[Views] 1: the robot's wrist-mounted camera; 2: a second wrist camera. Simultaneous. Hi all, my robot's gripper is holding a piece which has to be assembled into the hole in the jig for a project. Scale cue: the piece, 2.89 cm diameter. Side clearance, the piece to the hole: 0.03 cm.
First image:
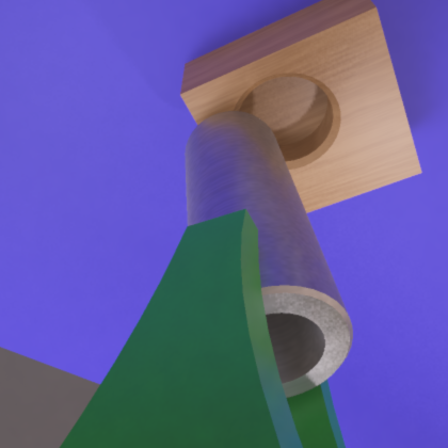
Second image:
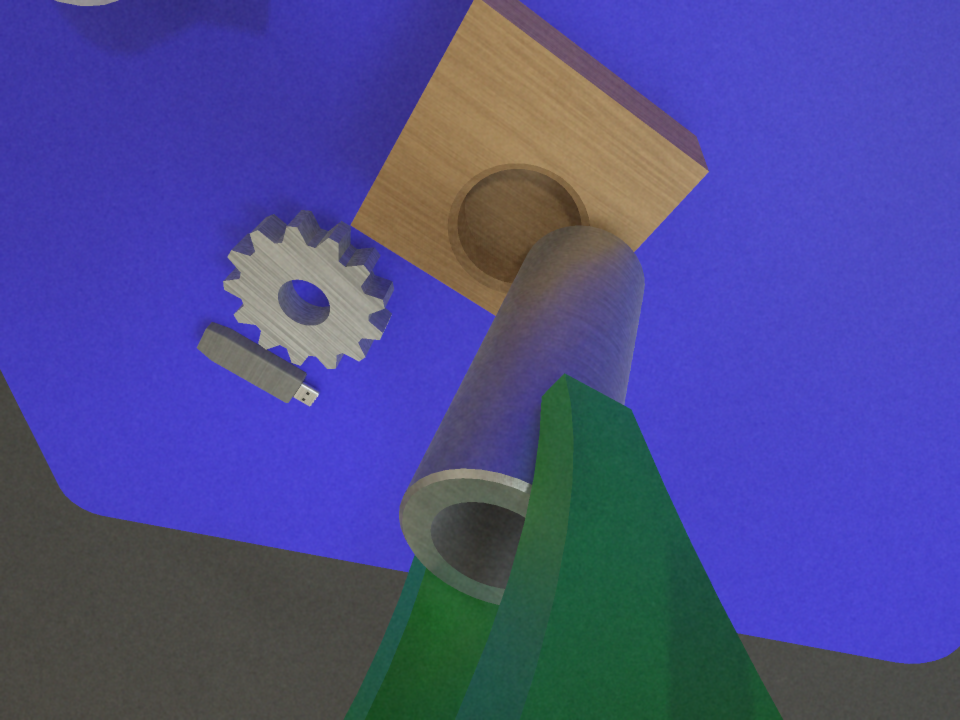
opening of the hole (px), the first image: (285, 124)
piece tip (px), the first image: (231, 155)
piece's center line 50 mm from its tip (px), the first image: (253, 254)
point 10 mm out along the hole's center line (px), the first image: (289, 141)
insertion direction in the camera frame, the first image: [-0.01, -0.62, 0.79]
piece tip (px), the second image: (581, 282)
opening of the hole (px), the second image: (517, 233)
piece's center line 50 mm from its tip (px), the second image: (535, 419)
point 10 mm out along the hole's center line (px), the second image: (513, 253)
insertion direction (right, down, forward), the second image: [0.15, -0.60, 0.78]
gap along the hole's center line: 4.2 mm
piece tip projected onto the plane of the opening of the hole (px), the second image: (582, 274)
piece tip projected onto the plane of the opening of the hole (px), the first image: (231, 148)

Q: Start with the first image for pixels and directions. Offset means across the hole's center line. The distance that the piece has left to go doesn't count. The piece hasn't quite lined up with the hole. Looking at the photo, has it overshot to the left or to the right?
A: It has overshot to the left.

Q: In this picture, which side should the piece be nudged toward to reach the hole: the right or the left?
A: It should be nudged toward the right.

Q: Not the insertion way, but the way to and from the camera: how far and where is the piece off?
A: 6.0 mm too far from the camera

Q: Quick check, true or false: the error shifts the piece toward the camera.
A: False

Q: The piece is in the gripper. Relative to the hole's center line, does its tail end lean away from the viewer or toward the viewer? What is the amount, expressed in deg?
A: toward, 5°

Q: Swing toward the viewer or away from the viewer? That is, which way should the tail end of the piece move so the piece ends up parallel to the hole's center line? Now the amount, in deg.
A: away, 5°

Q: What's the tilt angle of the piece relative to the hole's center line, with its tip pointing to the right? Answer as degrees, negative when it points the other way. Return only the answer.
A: -6

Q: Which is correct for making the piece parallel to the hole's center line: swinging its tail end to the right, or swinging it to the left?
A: left

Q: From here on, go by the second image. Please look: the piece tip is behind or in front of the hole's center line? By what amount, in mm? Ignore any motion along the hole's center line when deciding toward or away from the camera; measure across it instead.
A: behind, 8.5 mm

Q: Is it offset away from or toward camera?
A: Away
